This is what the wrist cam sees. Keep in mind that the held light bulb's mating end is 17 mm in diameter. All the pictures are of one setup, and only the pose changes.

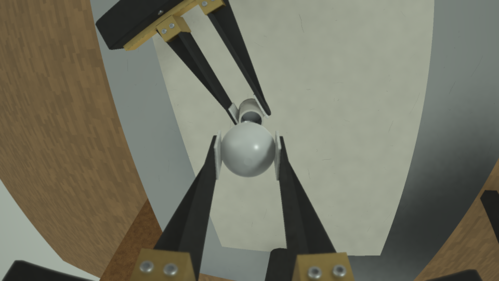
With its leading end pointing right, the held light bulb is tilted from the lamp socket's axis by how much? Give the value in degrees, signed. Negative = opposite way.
-1

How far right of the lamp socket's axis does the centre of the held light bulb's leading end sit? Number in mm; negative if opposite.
-2

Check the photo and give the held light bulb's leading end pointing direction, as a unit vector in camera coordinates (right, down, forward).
[0.00, -0.36, 0.93]

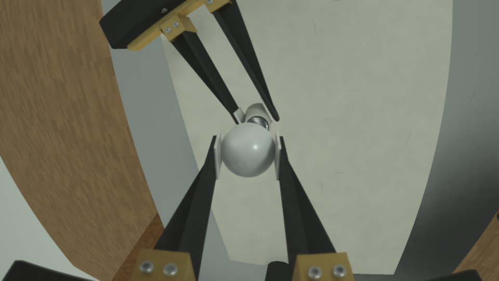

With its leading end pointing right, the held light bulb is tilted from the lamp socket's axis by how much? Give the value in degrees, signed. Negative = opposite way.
5

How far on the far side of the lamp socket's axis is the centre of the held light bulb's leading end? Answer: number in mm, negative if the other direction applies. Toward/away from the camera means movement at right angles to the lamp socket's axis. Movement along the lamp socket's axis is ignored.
0

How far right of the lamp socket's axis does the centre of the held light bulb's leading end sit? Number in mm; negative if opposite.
0

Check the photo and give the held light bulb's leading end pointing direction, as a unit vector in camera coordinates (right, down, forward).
[0.18, -0.43, 0.88]

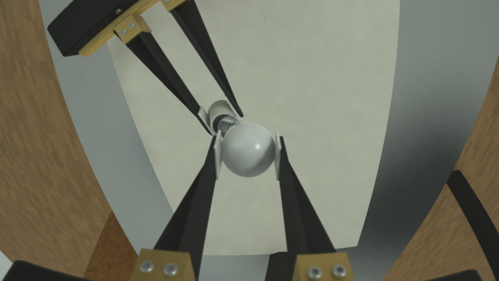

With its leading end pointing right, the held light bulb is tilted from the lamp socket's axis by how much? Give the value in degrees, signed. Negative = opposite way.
-15

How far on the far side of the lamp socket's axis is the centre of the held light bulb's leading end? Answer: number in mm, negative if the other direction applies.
1

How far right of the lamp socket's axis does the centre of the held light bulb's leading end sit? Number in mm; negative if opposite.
3

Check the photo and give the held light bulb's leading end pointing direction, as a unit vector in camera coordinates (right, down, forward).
[-0.41, -0.45, 0.80]

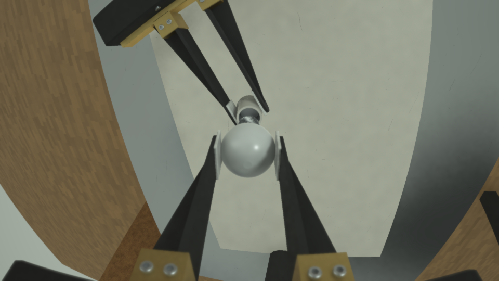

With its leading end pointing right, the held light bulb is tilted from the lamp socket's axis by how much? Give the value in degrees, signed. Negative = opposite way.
0

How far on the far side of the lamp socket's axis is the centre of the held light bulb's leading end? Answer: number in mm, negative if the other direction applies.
0

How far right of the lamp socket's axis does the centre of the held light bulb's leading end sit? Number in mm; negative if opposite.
0

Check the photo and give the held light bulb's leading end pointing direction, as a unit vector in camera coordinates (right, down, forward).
[0.01, -0.47, 0.88]

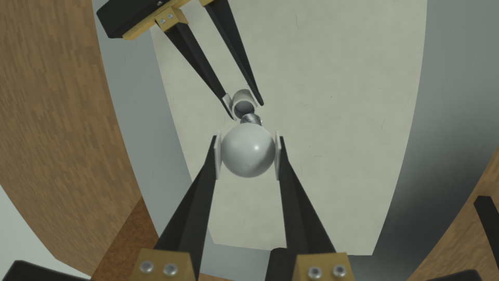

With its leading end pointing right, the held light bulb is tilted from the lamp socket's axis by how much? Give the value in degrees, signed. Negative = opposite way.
2

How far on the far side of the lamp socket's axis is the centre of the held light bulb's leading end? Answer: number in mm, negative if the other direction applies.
0

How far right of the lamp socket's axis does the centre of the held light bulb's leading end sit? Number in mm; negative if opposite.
6

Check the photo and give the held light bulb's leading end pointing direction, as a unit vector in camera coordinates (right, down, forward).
[0.06, -0.53, 0.85]

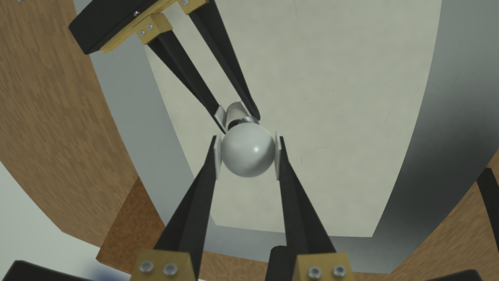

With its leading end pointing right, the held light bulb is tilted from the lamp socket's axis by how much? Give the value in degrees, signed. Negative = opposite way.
1

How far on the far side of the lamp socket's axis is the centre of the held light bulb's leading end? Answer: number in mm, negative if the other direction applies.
-4

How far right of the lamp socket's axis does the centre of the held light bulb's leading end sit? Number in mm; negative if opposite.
8

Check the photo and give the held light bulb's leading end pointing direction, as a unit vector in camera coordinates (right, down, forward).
[0.01, -0.47, 0.88]

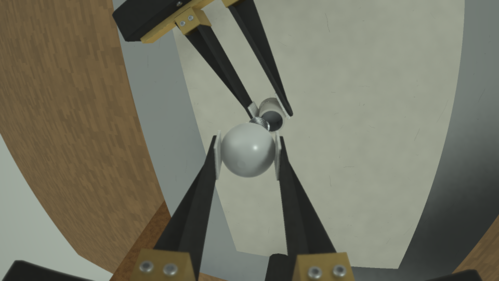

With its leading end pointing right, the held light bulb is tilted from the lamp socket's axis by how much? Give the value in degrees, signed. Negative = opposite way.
6

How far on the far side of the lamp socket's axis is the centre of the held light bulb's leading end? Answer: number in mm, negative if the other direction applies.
3

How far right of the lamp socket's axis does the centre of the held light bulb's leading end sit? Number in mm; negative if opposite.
-9

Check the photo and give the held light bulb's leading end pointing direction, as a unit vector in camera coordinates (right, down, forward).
[0.22, -0.44, 0.87]

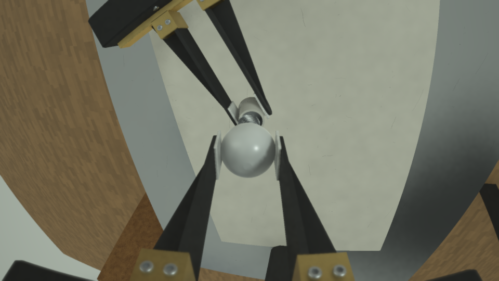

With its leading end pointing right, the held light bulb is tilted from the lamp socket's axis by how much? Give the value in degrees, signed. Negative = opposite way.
0

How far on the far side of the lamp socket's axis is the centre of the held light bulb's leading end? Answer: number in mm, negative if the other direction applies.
-2

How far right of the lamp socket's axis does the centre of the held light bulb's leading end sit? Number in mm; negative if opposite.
-2

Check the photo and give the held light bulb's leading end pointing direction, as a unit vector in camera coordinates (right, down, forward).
[0.01, -0.51, 0.86]
